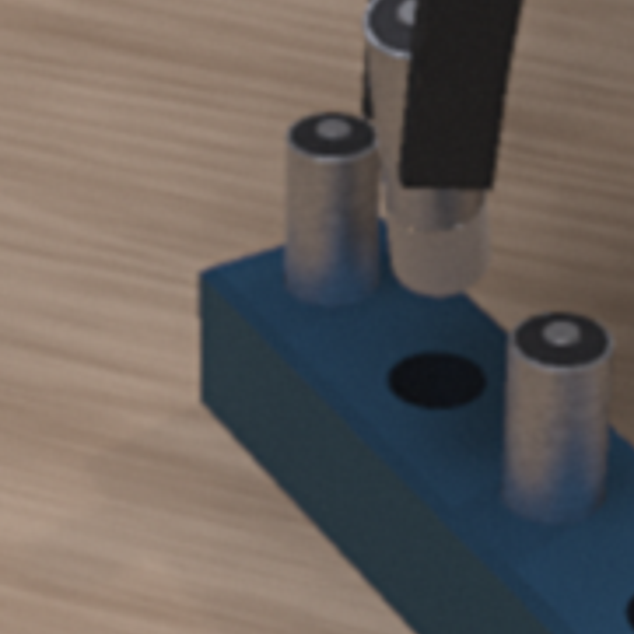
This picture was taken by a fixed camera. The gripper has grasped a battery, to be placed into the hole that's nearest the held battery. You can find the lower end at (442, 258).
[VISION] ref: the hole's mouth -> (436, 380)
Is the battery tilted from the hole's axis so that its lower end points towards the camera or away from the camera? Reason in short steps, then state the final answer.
If it were straight, the battery would be seen about 57° from end-on
It's seen about 39° from end-on
Its back end leans 57 - 39 = 18° towards the camera, so its lower end points away from the camera
=> away
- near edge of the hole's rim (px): (435, 409)
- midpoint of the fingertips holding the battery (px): (425, 149)
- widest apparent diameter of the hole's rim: 100 px
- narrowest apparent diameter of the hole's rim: 58 px
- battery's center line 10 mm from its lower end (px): (437, 213)
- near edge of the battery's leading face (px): (442, 297)
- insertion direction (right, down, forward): [-0.04, 0.86, 0.51]
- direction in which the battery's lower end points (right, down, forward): [0.04, 0.66, 0.75]
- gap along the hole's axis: 21.4 mm
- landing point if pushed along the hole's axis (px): (437, 380)
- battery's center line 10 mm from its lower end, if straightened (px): (444, 199)
